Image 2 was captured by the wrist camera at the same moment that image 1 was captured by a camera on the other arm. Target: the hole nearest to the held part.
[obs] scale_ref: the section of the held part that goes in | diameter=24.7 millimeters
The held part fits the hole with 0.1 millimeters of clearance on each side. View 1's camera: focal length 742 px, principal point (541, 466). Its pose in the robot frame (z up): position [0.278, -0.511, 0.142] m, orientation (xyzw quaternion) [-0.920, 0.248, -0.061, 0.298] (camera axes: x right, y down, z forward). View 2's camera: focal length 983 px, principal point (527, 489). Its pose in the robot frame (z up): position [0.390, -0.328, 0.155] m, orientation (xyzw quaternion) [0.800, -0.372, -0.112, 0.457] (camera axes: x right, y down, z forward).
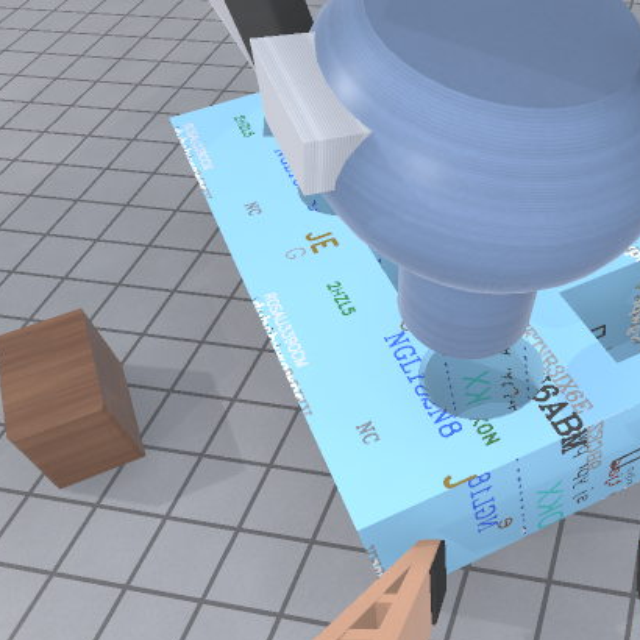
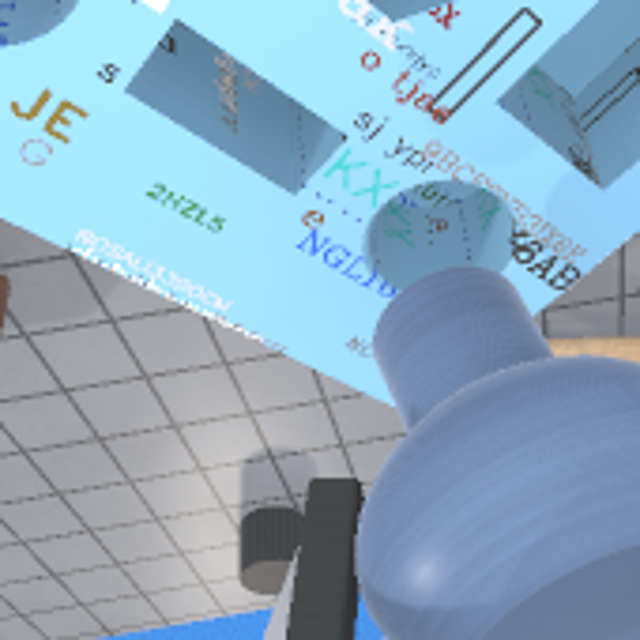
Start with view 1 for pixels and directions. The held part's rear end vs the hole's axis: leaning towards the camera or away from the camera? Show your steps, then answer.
If it were straight, the held part would be seen about 48° from end-on
It's seen about 41° from end-on
Its rear end leans 48 - 41 = 7° towards the camera, so its tip points away from the camera
=> towards
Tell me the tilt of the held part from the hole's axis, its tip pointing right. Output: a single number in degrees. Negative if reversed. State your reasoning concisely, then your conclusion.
Tip at (464, 309)
50 mm back along its center line: (502, 53)
If it were straight, that would be at (418, 25)
The difference has a component of 78.6 px right
At about 7.62 px/mm, that's 78.6 / 7.62 = 10.3 mm
Its rear end leans asin(10.3 / 50) = 12° that way, so its tip points left
=> -12
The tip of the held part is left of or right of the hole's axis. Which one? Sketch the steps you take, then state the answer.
Tip at (464, 309), hole at (483, 369)
Gap along the axis ≈ 16.8 mm
Pushed straight in, it lands at (474, 370)
Its miss has a component of 9.5 px left
Scale that way ≈ 4.87 px/mm
Offset = 9.5 / 4.87 = 2.0 mm
=> left
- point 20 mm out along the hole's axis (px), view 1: (472, 294)
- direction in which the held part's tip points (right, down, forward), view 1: [-0.19, 0.48, 0.85]
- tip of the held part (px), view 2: (445, 324)
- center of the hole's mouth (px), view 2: (444, 247)
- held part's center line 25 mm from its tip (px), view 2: (507, 445)
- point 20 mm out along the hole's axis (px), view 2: (459, 335)
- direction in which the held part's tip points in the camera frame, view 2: [-0.40, -0.78, 0.49]
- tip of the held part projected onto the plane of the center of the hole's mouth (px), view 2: (433, 251)
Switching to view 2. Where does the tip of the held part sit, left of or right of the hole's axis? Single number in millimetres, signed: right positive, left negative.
-1.8
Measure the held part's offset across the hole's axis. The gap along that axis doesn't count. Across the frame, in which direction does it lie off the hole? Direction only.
left
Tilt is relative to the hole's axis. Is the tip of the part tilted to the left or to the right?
The tip is tilted to the left.
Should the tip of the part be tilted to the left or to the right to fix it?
The tip should be tilted to the right.
